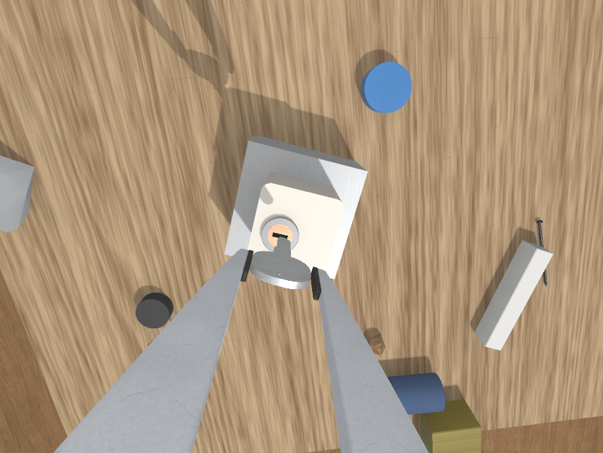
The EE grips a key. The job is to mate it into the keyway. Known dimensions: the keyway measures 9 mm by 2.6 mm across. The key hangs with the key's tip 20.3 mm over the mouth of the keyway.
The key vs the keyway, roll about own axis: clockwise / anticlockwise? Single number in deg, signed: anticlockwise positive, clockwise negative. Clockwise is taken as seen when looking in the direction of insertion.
-2
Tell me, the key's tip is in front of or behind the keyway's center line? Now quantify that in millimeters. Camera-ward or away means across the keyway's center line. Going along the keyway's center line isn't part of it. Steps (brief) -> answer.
Tip at (282, 239), keyway at (279, 236)
Gap along the axis ≈ 20.3 mm
Pushed straight in, it lands at (282, 227)
Its miss has a component of 8.8 px toward the viewer
Scale that way ≈ 1.65 px/mm
Offset = 8.8 / 1.65 = 5.3 mm
So: 5.3 mm in front
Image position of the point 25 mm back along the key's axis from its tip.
(281, 257)
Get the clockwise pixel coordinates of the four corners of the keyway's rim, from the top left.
(272, 232), (288, 235), (286, 239), (271, 236)
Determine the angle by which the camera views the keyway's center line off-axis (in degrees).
19
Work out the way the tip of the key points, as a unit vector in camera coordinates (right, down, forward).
[-0.03, -0.30, 0.95]
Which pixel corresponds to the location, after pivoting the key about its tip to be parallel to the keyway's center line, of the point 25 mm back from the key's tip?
(281, 257)
